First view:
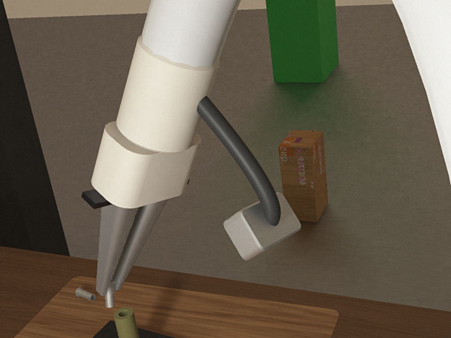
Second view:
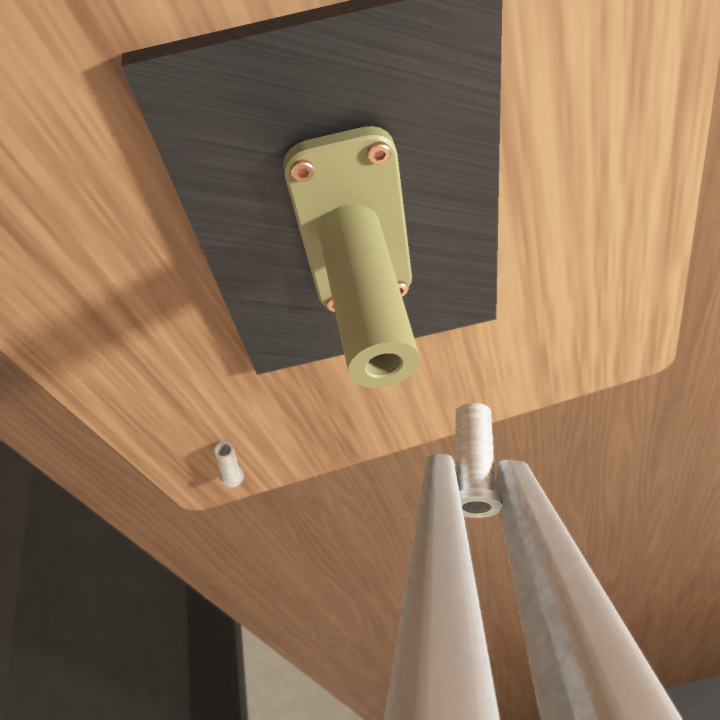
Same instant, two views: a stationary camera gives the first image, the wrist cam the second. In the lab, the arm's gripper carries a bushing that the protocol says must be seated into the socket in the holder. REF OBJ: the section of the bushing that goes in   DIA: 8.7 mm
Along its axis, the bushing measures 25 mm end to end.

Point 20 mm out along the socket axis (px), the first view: [119, 296]
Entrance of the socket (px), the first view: [123, 313]
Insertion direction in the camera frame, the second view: [-0.18, -0.77, 0.61]
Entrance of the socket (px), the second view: [384, 365]
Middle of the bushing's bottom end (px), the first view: [110, 305]
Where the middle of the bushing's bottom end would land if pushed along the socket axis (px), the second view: [449, 342]
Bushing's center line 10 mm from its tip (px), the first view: [109, 295]
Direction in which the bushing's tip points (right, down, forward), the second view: [0.06, -0.82, 0.57]
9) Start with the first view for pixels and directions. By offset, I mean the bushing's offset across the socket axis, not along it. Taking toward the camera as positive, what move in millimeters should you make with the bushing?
-15 mm
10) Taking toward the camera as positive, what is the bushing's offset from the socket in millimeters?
15 mm
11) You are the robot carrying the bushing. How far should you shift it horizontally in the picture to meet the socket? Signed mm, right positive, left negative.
+11 mm
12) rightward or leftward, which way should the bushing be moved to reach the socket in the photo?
rightward
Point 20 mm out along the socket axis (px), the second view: [399, 427]
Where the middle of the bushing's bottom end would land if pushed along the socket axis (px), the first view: [114, 325]
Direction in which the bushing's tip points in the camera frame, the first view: [0.03, 0.98, 0.21]
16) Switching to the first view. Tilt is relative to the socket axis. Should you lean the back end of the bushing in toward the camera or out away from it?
toward
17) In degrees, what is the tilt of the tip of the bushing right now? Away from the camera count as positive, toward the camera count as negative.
-11°
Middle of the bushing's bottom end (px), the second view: [473, 412]
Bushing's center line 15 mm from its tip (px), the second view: [475, 467]
